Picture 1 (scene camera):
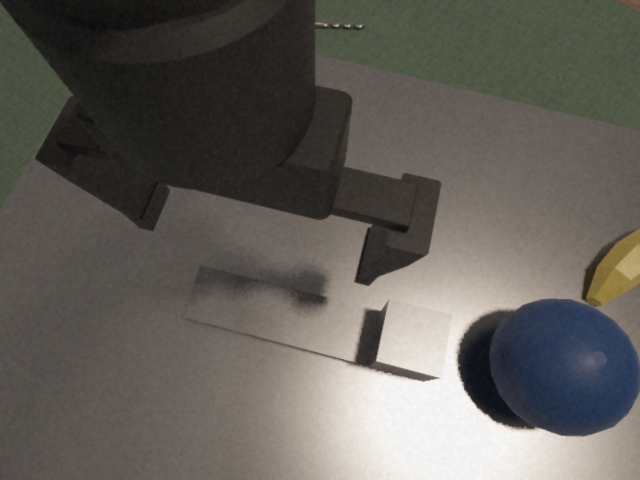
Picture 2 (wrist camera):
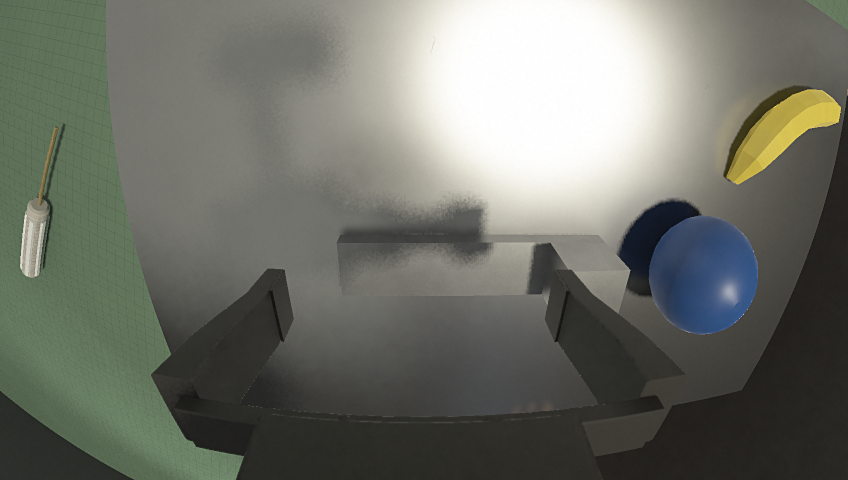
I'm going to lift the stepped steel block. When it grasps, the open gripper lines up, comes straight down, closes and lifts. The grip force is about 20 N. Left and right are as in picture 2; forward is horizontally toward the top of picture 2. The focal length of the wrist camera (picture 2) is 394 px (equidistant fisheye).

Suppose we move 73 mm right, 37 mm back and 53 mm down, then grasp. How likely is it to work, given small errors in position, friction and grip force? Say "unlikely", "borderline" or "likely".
likely

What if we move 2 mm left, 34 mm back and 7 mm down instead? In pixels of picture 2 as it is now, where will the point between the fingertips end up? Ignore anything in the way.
(416, 351)

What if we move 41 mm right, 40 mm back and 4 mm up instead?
(511, 375)

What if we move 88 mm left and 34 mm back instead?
(233, 353)
